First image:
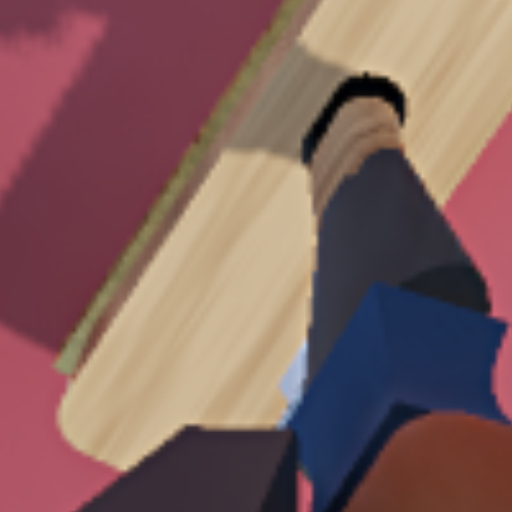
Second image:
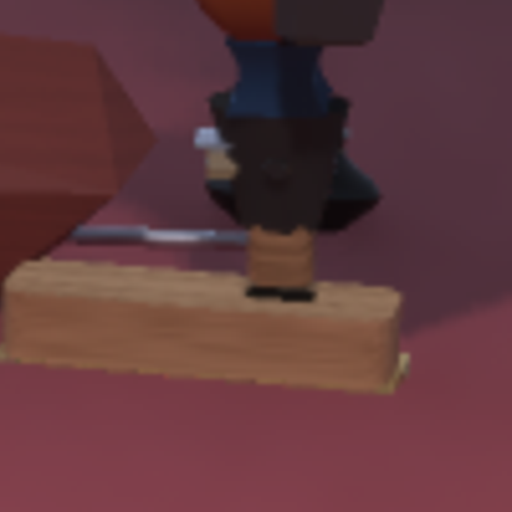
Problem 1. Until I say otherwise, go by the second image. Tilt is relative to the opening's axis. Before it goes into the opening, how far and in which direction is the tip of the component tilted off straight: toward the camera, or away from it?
11° away from the camera
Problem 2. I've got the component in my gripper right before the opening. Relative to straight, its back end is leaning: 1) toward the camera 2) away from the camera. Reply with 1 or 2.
1
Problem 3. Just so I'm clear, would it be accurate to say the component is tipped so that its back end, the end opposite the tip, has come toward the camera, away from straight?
Yes
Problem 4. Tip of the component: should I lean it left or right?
Left.
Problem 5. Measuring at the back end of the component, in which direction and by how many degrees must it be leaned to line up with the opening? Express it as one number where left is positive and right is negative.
-2°
